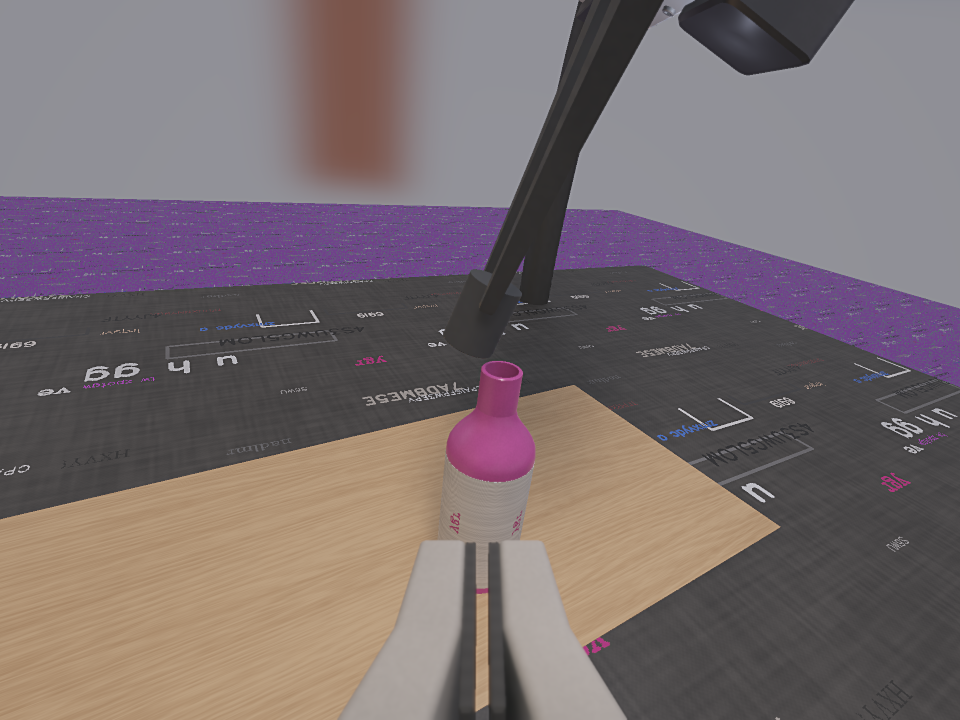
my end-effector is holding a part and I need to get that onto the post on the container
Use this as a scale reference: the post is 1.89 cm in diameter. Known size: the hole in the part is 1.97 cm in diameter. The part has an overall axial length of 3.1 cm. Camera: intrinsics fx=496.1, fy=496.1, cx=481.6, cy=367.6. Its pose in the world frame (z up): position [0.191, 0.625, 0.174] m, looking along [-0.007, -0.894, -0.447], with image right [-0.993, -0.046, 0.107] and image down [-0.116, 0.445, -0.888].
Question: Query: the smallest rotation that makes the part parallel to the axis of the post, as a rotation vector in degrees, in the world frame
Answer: [-2, 18, 0]
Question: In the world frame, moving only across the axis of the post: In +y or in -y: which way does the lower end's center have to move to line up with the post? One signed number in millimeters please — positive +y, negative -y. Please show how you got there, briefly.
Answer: Move right ≈ 16.9 mm, along [-1.00, 0.01, 0.00]
Move away from the camera ≈ -5.9 mm, along [-0.01, -1.00, 0.00]
y: 16.9 × 0.01 + -5.9 × -1.0 = 6.1 mm
Final answer: 6.1
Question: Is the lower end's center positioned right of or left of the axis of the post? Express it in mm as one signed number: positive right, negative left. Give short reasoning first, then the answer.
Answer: Lower end at (467, 343), post at (502, 369)
Gap along the axis ≈ 8.1 mm
Pushed straight on, it lands at (466, 359)
Its miss has a component of 37.0 px left
Scale that way ≈ 2.19 px/mm
Offset = 37.0 / 2.19 = 16.9 mm
Final answer: -16.9
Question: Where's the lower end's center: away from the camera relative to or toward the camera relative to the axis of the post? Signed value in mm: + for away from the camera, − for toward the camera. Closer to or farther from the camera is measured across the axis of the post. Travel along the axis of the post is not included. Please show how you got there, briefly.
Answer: Lower end at (467, 343), post at (502, 369)
Gap along the axis ≈ 8.1 mm
Pushed straight on, it lands at (466, 359)
Its miss has a component of 5.7 px away from the camera
Scale that way ≈ 0.96 px/mm
Offset = 5.7 / 0.96 = 5.9 mm
Final answer: 5.9
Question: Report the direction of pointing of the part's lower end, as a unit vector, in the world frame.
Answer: [0.31, 0.03, -0.95]
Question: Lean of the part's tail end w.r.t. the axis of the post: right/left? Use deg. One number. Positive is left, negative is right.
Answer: -18
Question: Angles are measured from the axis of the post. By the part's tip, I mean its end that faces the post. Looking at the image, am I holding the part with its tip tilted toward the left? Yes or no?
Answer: Yes
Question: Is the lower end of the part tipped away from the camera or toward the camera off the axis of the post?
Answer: toward
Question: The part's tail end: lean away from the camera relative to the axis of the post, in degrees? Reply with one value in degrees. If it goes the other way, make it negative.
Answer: 2
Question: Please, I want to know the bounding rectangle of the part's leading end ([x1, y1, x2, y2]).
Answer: [442, 329, 492, 358]
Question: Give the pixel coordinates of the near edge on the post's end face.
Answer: (501, 379)
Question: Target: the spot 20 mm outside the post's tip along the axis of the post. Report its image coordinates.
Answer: (507, 328)
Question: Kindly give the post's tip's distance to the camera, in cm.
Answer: 22.4 cm
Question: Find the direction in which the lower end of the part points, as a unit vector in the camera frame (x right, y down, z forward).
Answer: [-0.41, 0.82, 0.39]
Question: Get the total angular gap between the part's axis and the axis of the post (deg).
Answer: 18 degrees
